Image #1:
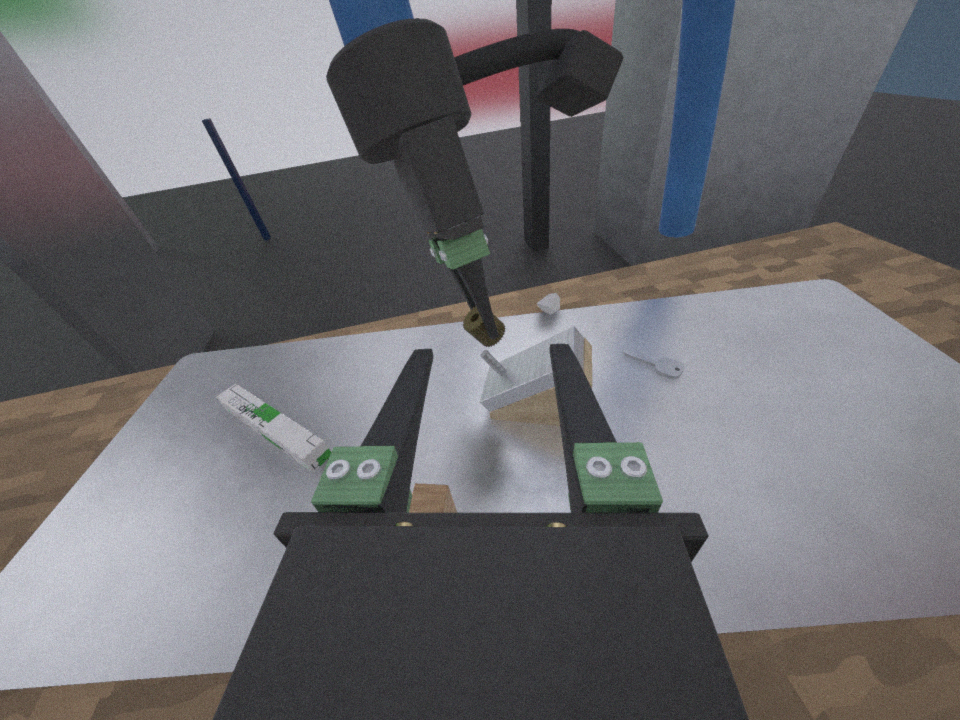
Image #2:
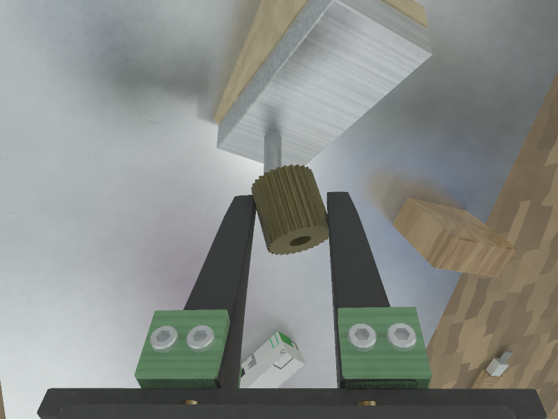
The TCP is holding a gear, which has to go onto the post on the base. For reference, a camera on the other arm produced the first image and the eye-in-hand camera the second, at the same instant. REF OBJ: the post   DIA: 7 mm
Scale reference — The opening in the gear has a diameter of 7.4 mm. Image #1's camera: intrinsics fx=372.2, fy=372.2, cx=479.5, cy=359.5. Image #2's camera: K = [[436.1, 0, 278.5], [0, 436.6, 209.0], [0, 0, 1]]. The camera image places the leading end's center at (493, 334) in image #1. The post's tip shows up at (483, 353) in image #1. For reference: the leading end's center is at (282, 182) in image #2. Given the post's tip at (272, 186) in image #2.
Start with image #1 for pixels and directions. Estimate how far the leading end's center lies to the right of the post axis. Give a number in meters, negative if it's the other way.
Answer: 0.015
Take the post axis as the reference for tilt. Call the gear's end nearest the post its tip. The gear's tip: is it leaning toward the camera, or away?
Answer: away
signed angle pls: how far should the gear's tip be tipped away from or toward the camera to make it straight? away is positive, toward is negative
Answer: -15°
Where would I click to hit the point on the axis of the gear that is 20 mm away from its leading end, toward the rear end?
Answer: (476, 319)
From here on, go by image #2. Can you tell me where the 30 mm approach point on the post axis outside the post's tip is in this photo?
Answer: (272, 259)
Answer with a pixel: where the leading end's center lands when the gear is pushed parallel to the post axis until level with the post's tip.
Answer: (281, 164)
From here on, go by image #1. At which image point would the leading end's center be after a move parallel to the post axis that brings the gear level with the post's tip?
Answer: (499, 341)
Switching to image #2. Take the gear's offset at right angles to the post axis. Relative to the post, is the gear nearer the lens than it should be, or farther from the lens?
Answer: Nearer
